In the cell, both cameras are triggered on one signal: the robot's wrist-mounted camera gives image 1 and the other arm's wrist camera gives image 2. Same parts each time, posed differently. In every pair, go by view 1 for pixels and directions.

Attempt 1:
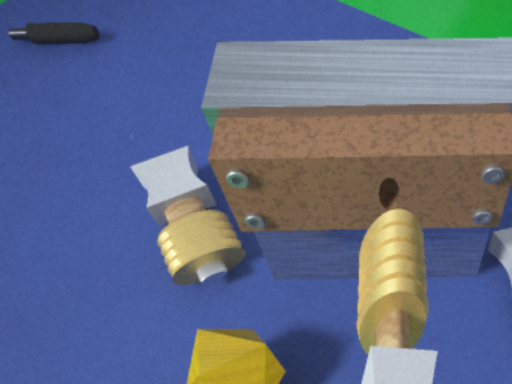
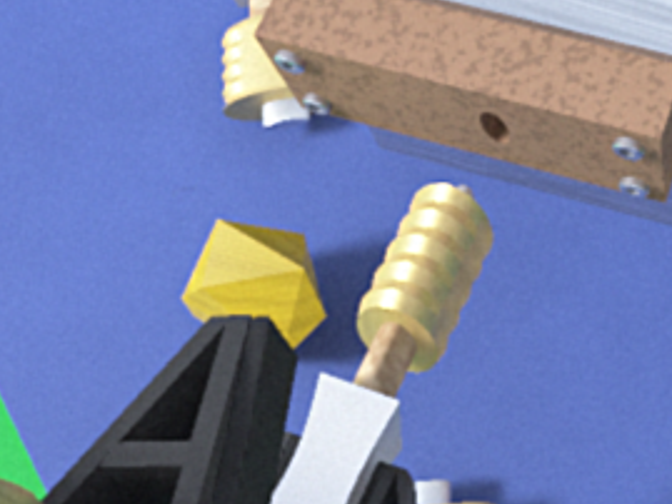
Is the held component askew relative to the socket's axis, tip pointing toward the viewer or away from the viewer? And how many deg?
8° away

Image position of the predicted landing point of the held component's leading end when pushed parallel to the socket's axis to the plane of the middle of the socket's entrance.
[389, 193]

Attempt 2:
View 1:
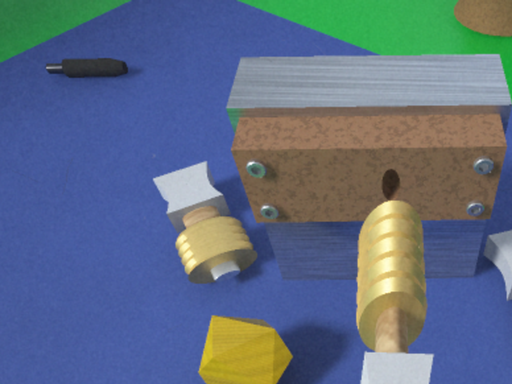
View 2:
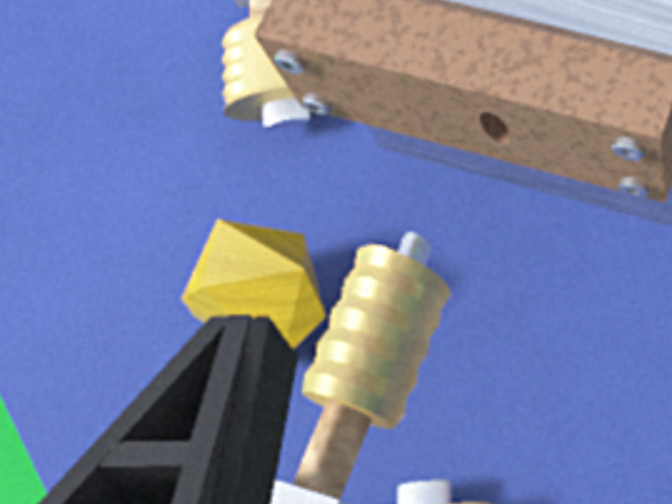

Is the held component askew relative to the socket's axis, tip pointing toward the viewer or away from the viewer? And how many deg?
3° toward

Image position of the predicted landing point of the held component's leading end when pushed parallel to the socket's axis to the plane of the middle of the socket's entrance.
[388, 151]

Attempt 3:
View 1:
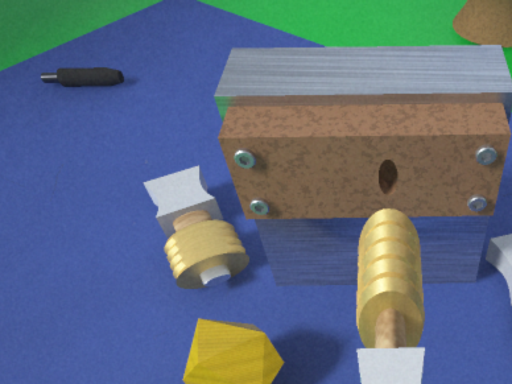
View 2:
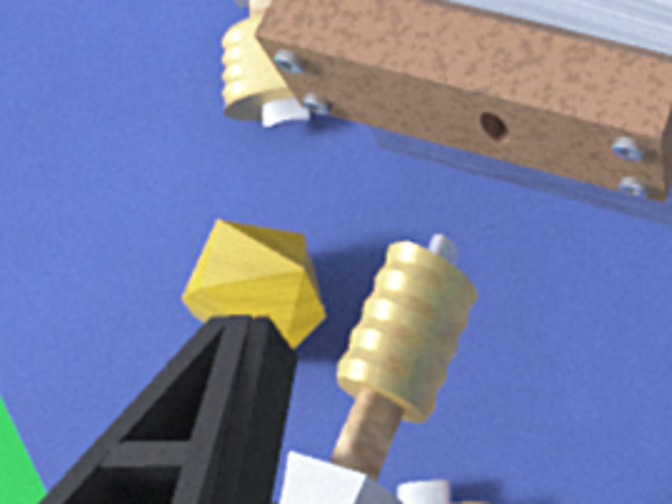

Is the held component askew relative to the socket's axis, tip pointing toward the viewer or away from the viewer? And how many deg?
0°

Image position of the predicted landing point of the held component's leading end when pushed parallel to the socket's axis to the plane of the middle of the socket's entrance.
[388, 177]

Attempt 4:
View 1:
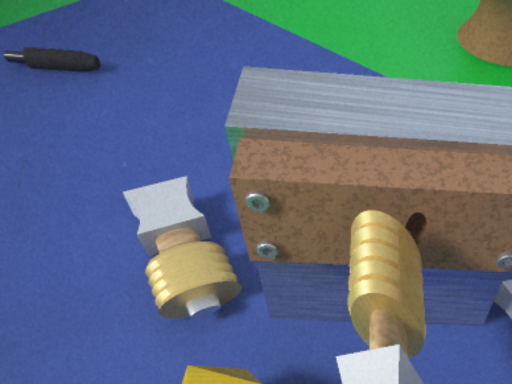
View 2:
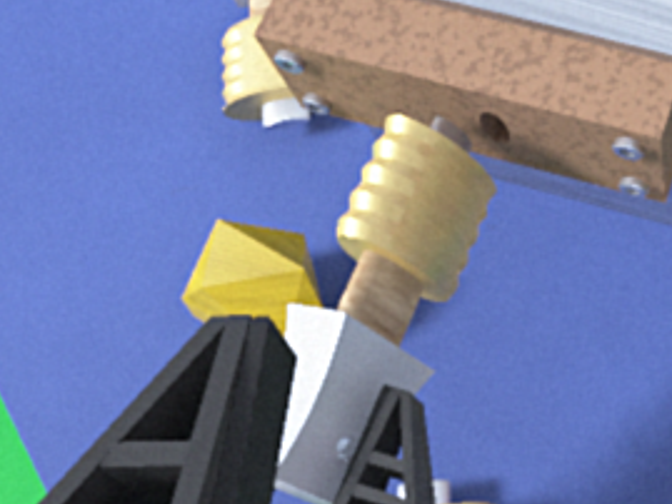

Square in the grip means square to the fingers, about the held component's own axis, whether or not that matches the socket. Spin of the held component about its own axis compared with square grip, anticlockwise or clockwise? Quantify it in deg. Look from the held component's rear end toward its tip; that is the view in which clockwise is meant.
18° anticlockwise

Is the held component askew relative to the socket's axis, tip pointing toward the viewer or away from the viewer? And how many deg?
1° away

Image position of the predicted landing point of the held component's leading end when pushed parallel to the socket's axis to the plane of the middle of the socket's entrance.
[387, 230]
